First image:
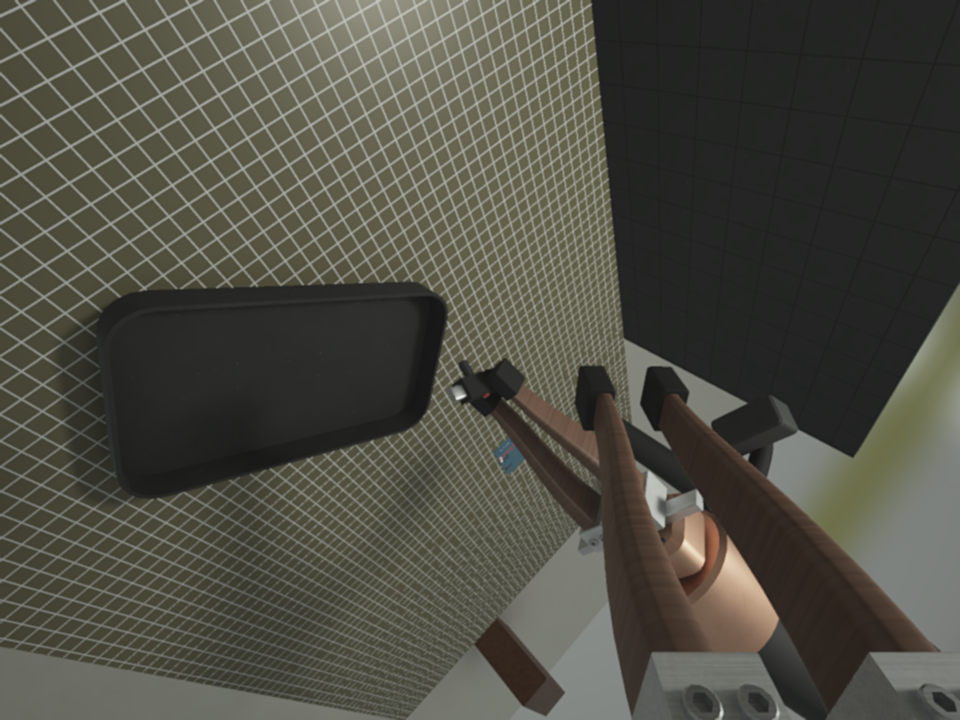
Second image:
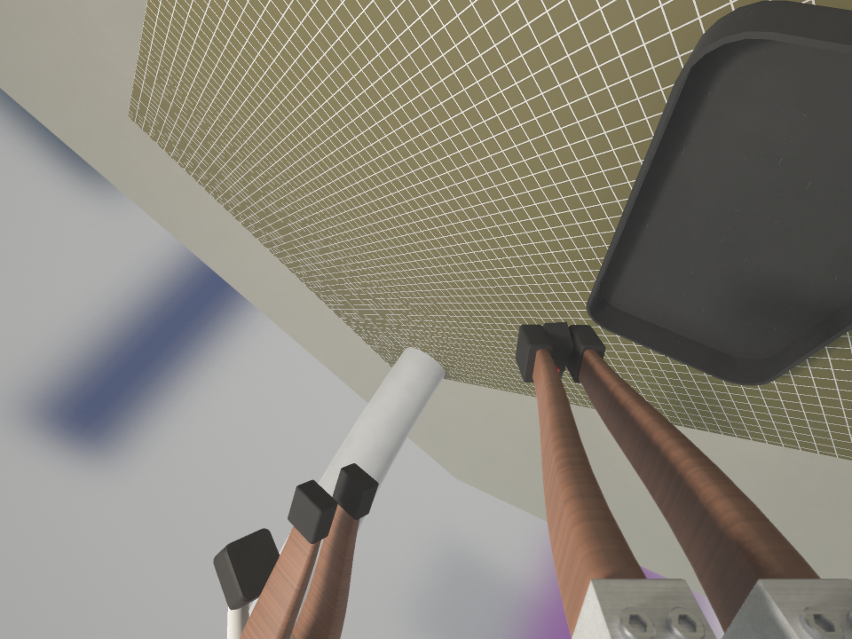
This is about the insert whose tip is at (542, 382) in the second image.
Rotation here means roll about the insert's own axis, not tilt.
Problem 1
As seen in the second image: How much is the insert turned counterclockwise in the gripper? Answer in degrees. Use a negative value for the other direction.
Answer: 2
